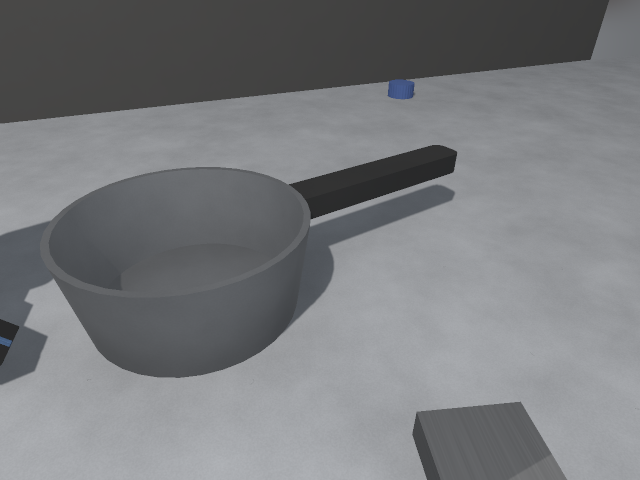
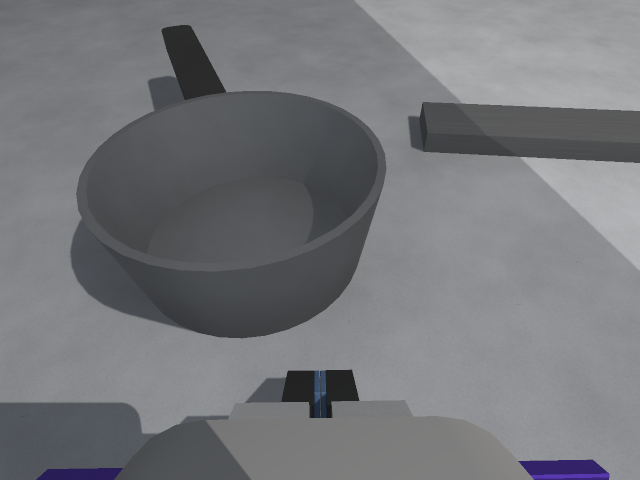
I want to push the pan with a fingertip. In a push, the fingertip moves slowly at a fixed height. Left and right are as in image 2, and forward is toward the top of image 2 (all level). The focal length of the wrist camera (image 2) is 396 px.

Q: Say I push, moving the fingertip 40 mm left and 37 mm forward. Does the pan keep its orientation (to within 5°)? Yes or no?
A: No

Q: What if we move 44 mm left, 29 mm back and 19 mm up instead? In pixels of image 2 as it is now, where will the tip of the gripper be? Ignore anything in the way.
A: (159, 461)

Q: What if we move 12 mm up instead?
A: (319, 372)

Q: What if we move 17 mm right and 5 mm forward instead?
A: (366, 375)
